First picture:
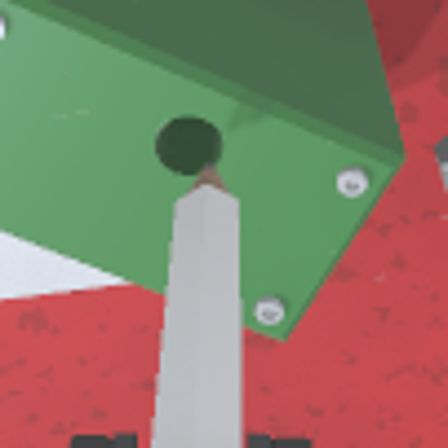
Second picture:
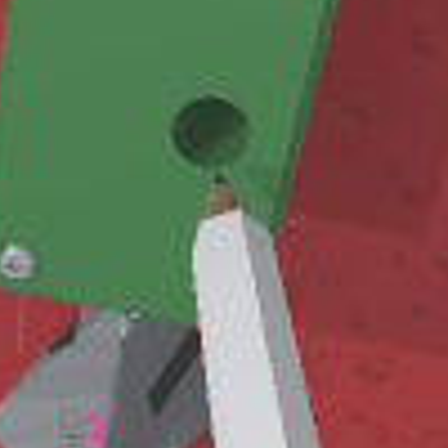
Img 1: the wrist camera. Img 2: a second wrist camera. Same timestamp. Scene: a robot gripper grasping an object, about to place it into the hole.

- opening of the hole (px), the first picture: (189, 146)
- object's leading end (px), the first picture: (210, 165)
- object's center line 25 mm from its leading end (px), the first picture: (206, 250)
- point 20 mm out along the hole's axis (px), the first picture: (187, 231)
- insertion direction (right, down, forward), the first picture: [-0.01, -0.46, 0.89]
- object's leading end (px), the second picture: (219, 177)
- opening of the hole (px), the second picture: (211, 133)
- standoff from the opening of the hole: 5.8 mm
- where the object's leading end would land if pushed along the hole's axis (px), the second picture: (222, 153)
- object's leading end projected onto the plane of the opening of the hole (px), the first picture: (210, 142)
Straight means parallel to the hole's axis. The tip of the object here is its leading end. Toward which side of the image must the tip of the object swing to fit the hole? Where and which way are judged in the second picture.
Right
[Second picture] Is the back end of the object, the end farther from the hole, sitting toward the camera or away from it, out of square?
Toward the camera
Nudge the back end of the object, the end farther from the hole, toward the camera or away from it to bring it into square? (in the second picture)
Away from it
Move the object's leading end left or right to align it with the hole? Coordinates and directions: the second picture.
left
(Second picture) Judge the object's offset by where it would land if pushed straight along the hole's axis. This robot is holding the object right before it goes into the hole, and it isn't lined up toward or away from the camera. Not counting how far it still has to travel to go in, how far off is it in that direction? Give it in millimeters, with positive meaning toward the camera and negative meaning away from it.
-2.3 mm
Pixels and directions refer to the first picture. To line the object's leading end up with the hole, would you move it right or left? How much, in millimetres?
2.7 mm left
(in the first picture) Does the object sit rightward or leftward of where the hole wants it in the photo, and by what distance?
Rightward, 2.7 mm
